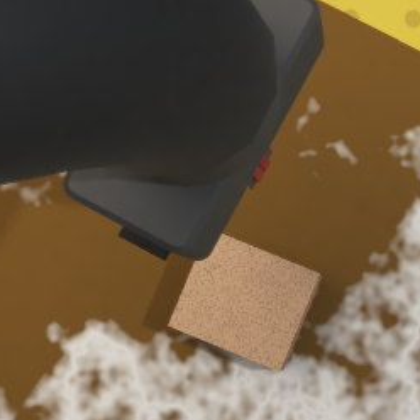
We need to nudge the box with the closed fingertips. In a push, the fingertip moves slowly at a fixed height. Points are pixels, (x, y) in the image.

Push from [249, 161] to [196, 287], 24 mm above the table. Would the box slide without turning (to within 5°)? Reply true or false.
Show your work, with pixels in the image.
In the image, it goes mostly down.
The center of mass is at [247, 300].
The push's line passes left of the center of mass.
Pushing down, left of the center of mass, turns it counterclockwise.
Answer: false
